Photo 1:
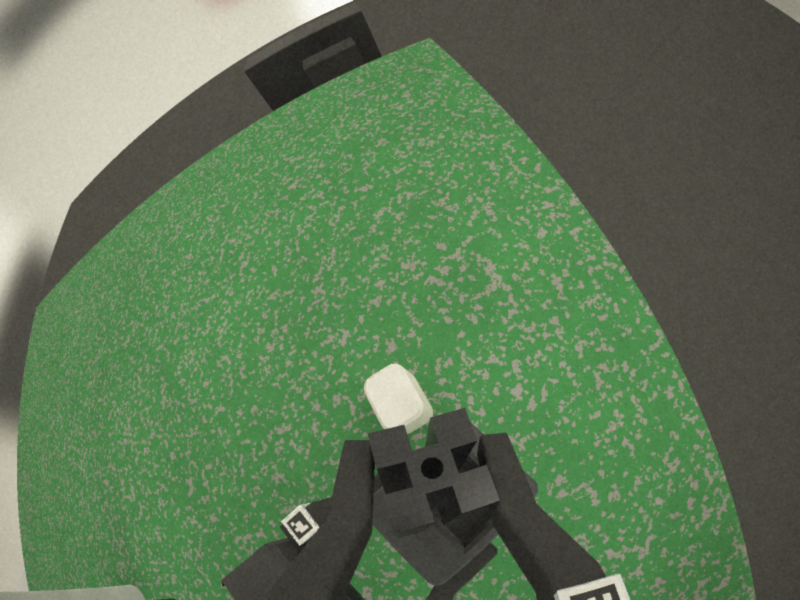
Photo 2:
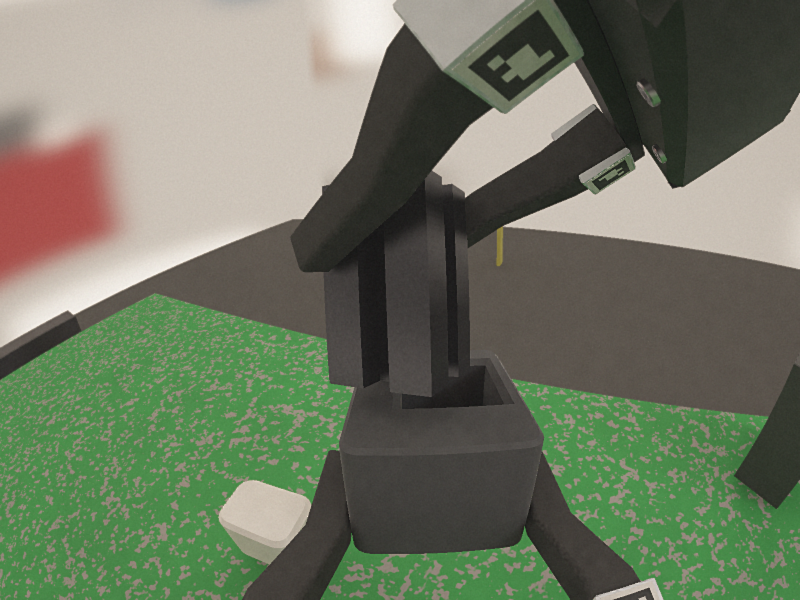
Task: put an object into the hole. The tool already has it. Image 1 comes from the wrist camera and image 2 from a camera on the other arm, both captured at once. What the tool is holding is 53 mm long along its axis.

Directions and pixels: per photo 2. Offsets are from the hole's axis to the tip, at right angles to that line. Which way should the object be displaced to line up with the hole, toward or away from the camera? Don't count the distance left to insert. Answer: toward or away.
away
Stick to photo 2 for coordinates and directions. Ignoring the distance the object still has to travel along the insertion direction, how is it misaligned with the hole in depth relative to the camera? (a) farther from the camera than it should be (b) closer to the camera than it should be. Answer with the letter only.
b
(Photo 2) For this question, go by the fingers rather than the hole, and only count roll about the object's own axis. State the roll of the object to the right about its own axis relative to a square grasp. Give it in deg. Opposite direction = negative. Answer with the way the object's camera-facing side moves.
14
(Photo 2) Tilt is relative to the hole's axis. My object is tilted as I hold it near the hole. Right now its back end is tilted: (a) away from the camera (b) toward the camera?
a
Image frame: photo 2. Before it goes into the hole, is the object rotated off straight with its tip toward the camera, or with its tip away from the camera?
It's rotated with its tip toward the camera.
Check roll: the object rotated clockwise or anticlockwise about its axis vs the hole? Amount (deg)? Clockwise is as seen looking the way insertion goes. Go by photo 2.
Clockwise, 27°
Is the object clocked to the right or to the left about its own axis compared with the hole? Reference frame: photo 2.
Left
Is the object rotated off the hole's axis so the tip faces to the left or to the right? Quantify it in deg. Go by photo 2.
Right, 1°
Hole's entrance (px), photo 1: (465, 500)
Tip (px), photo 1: (423, 495)
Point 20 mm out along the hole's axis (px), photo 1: (466, 501)
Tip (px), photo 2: (403, 376)
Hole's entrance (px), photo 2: (448, 380)
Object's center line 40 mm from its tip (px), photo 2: (399, 234)
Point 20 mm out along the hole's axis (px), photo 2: (449, 320)
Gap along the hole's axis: 7 mm
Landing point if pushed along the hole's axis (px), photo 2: (404, 397)
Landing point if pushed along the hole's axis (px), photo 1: (425, 495)
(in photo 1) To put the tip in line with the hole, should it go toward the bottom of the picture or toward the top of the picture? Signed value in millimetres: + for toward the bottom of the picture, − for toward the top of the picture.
3
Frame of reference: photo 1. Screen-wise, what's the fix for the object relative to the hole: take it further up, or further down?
Take it further down on the screen.
